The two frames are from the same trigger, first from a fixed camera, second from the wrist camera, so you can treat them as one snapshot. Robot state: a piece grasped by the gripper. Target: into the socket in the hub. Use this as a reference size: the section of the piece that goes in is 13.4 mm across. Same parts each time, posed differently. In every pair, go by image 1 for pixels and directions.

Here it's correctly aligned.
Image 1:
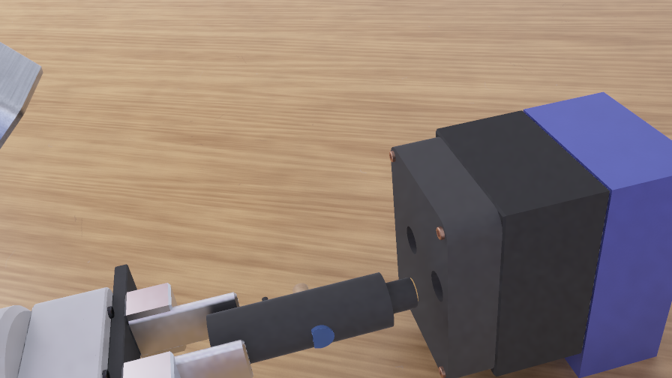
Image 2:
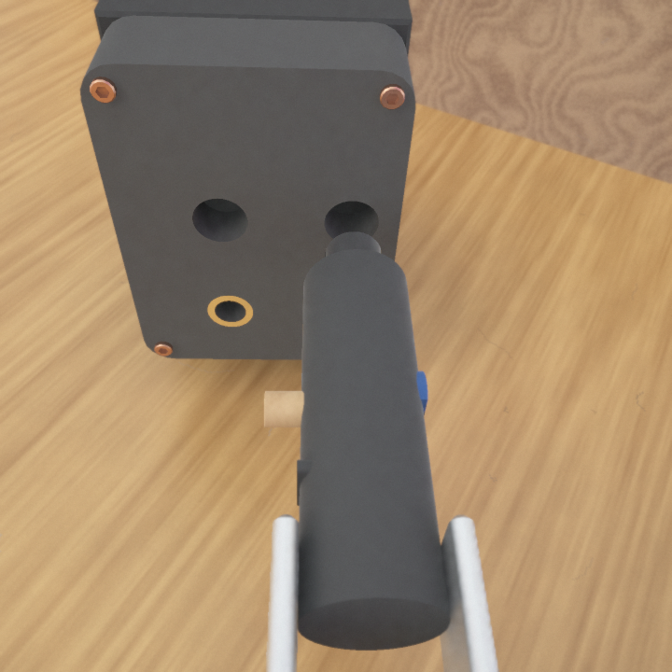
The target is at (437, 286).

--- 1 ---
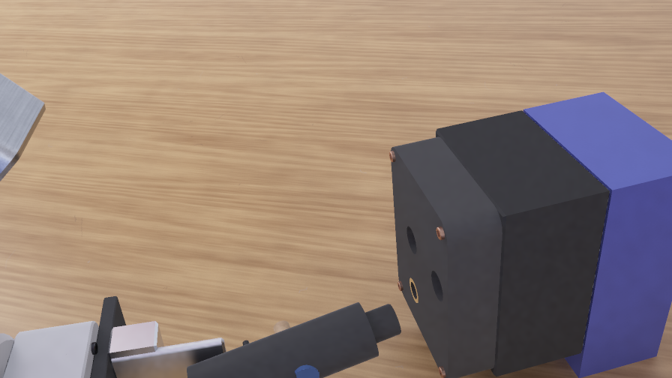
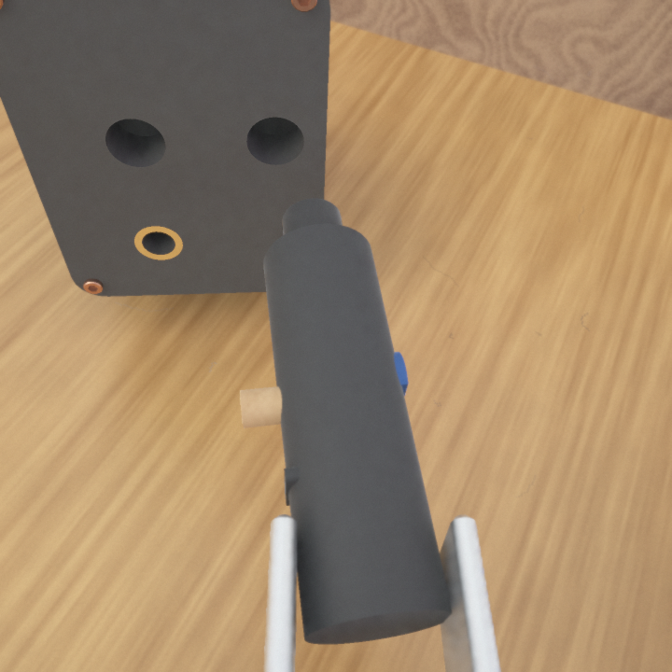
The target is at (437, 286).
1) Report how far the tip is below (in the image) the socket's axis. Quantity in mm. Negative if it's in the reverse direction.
8.7
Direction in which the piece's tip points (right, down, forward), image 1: [0.93, -0.32, 0.15]

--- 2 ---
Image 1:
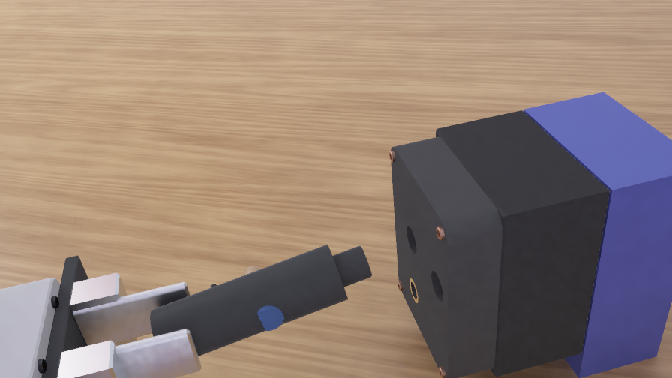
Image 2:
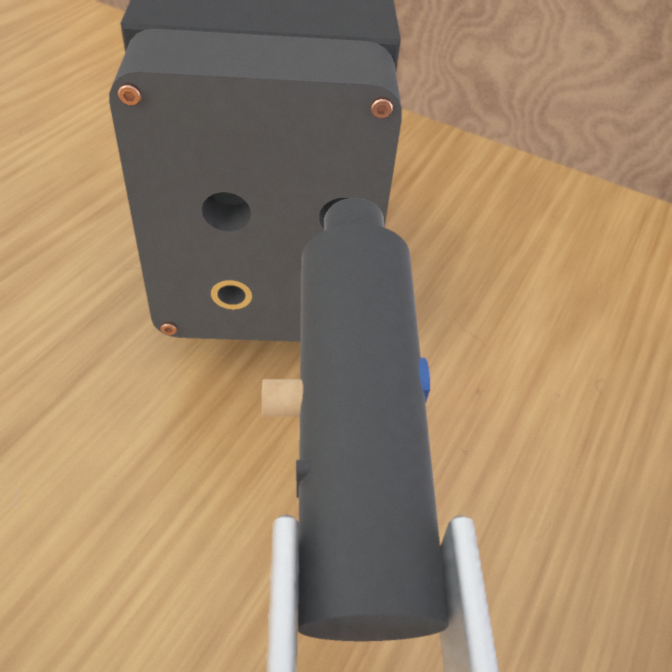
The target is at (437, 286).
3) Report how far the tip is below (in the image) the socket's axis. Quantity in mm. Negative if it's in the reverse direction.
-17.2
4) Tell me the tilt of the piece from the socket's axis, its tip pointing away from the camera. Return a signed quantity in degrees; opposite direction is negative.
-5.6
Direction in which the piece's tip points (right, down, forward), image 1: [0.94, -0.34, 0.06]
